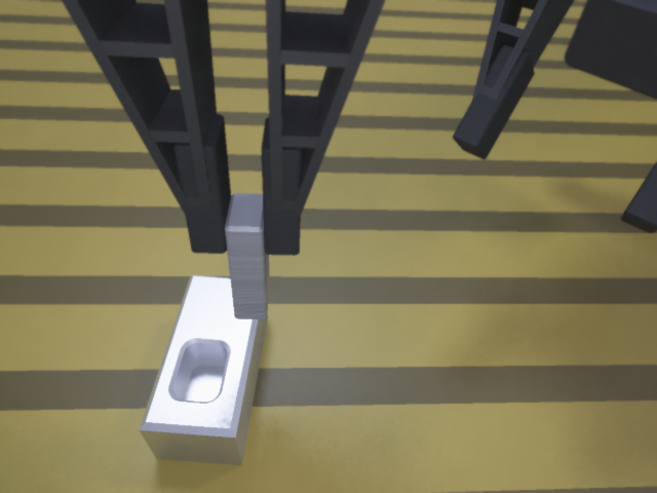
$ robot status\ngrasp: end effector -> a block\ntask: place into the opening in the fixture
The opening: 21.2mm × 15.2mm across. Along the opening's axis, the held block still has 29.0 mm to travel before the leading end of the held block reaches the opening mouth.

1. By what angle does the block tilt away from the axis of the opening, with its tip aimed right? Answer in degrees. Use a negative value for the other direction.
-1.9
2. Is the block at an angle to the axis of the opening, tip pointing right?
No
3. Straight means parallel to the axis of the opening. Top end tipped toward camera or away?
away
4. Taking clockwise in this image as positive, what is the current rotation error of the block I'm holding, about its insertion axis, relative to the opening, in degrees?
-4.8°
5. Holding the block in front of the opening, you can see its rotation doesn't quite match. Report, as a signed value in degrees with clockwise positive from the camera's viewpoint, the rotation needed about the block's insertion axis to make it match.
+4.8 degrees
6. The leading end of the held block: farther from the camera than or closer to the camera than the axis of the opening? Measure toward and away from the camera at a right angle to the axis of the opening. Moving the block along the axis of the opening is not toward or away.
Farther
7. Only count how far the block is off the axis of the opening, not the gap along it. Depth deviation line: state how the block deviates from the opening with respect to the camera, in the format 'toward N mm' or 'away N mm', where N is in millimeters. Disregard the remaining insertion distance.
away 2 mm
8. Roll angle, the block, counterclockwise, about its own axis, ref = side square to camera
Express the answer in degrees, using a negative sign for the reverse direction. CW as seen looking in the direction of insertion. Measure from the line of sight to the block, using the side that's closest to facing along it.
-7.7
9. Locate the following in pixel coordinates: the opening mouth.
[200, 369]
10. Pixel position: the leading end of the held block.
[252, 301]
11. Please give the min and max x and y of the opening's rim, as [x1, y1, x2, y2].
[169, 340, 229, 400]
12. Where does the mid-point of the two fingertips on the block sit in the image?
[248, 235]
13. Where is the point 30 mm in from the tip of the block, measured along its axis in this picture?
[247, 225]
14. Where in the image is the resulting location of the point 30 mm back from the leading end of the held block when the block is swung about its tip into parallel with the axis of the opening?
[245, 232]
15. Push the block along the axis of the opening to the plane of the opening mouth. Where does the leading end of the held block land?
[257, 350]
